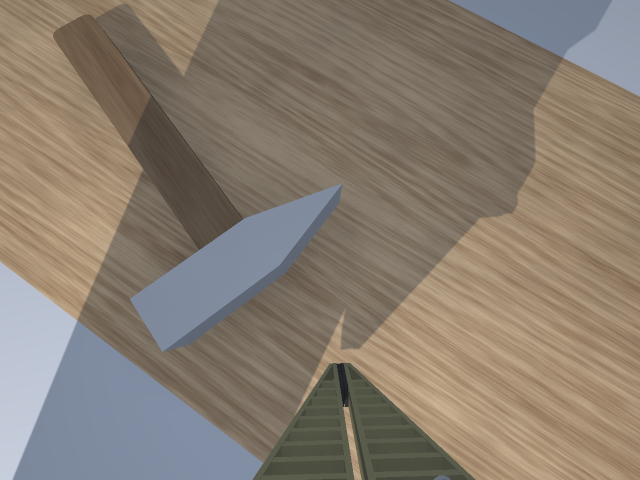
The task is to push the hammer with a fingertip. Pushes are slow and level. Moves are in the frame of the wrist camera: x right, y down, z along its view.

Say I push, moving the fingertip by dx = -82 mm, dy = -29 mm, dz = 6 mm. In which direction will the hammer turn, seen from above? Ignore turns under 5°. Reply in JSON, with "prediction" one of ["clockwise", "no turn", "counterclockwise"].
{"prediction": "clockwise"}

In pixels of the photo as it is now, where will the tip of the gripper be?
[185, 313]

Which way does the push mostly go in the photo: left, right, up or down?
left
